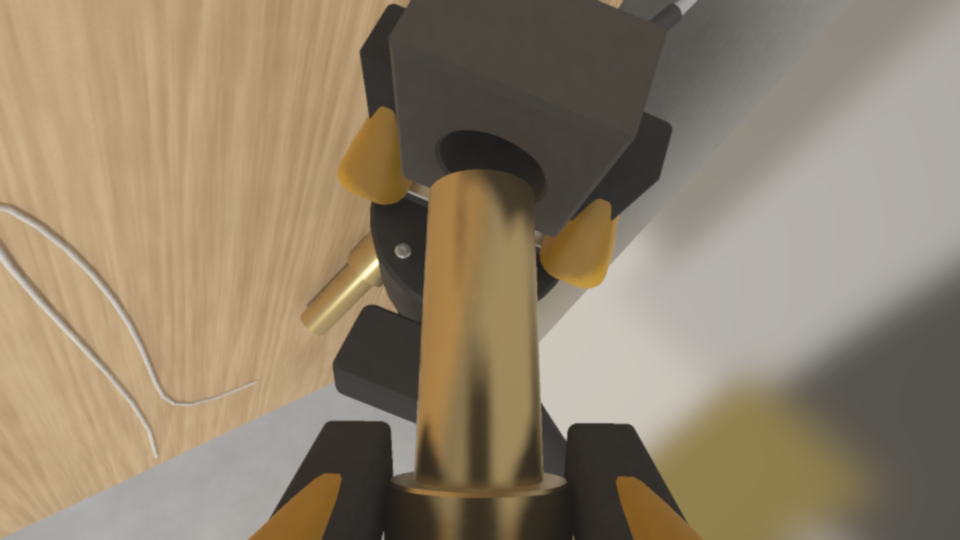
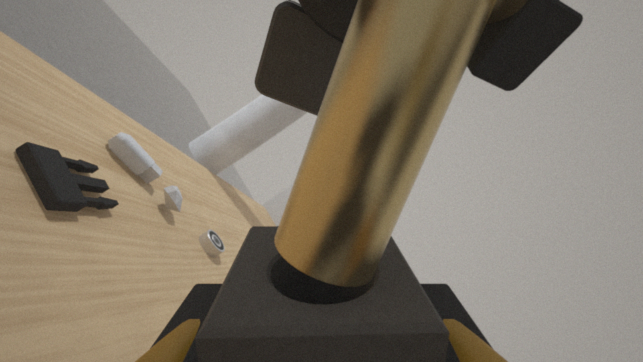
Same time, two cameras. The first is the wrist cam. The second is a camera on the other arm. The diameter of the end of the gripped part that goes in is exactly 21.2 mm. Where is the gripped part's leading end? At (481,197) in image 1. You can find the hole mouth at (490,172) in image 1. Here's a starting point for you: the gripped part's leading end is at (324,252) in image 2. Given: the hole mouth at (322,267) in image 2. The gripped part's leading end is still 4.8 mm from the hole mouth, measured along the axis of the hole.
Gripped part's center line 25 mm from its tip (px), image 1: (480,318)
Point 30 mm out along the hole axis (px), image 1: (432,307)
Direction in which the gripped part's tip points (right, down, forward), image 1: [0.01, -0.95, 0.32]
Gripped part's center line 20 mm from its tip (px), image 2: (360,162)
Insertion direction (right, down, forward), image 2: [0.00, 0.97, 0.26]
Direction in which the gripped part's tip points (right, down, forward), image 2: [-0.34, 0.92, 0.21]
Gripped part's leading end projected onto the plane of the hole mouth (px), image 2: (324,273)
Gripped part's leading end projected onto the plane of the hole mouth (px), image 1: (489,178)
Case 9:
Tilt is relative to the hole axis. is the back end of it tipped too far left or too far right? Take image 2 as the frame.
right
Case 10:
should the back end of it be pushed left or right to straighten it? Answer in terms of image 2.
left
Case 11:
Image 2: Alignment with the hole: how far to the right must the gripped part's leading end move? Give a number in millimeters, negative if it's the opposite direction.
-0.3
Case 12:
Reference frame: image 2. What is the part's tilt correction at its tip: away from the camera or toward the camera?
The tip needs 2° away from the camera.
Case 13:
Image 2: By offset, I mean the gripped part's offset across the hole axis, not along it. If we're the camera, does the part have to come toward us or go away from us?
away from us
